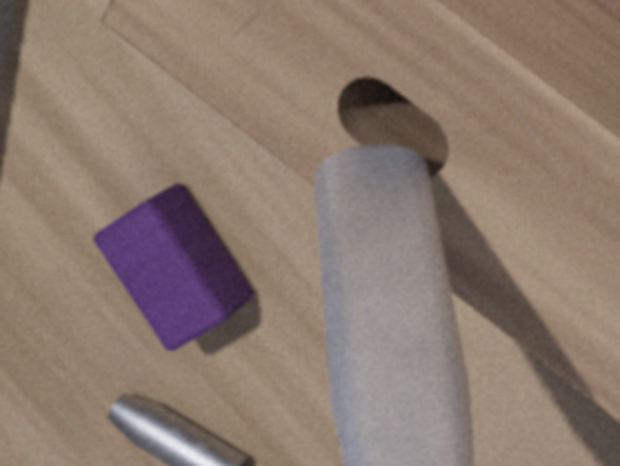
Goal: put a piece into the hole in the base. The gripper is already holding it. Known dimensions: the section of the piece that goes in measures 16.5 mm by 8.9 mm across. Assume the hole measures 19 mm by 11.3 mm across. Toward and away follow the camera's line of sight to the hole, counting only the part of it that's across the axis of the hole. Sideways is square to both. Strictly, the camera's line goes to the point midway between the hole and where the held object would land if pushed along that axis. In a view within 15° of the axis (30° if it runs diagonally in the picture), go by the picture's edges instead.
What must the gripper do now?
Tilt the piece's tail end 27° up in the image and 14° away from the camera, pivoting on its leading end. Turn it 32° clockwise, as seen from its tail end. Shift the piece 0.001 m up in the image and 0.005 m towards the camera. Then slide it straight in.
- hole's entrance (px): (392, 129)
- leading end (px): (369, 160)
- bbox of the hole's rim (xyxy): [337, 76, 448, 180]
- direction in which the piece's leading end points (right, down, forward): [-0.14, -0.55, 0.83]
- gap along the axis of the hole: 0.003 m
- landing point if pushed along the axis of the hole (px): (376, 154)
